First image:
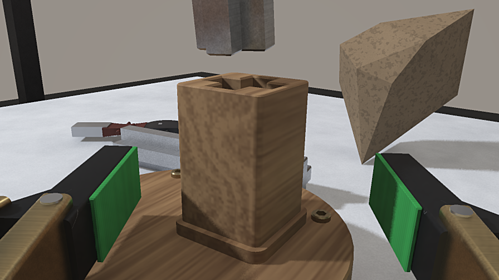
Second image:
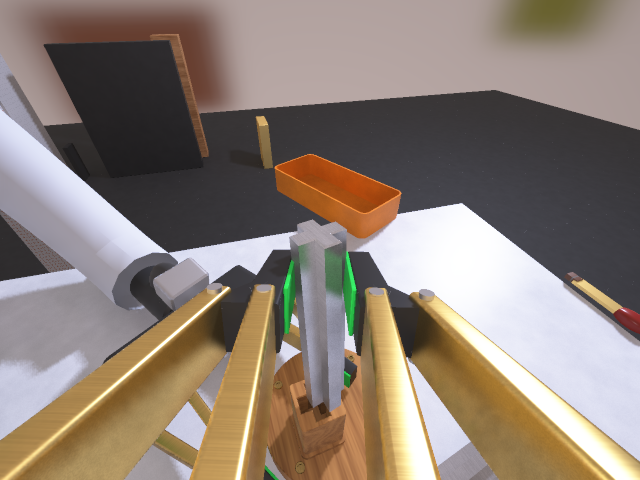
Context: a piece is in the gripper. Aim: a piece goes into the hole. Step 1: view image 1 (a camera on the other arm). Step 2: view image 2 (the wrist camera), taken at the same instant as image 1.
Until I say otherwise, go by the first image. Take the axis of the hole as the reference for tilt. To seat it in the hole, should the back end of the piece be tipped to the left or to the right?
right

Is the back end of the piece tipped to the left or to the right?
left

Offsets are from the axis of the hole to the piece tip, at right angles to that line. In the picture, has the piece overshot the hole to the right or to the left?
It has overshot to the left.

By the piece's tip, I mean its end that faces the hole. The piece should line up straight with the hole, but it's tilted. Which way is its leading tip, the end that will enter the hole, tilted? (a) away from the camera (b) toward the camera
a

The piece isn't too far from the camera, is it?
Yes, it is.
